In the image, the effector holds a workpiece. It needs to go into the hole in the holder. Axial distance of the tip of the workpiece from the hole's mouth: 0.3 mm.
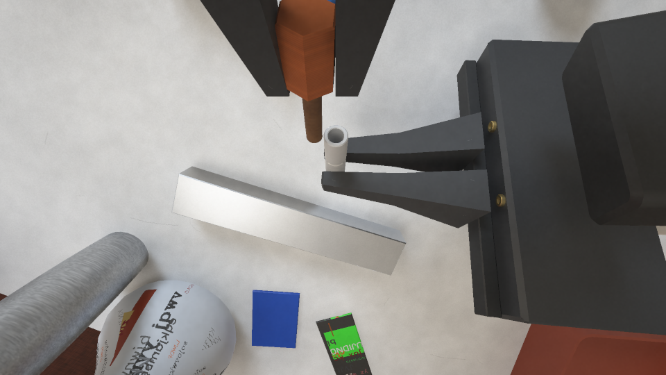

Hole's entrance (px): x=335, y=135
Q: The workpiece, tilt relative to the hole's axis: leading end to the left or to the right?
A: Left
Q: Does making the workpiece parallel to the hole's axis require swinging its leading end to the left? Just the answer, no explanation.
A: No
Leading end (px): x=314, y=136
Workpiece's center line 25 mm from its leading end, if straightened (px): x=309, y=96
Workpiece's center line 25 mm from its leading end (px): x=311, y=91
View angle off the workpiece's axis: 32 degrees
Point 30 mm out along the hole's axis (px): x=337, y=83
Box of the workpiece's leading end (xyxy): [306, 129, 322, 143]
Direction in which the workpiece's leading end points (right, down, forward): [-0.02, 0.38, 0.92]
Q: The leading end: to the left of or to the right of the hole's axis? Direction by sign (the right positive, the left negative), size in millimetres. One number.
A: -8
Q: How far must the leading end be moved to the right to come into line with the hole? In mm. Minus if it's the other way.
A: +8
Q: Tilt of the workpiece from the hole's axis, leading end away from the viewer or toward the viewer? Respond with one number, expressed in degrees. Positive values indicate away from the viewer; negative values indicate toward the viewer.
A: -4
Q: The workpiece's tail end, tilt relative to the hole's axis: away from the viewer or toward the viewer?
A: Away
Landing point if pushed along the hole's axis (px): x=314, y=137
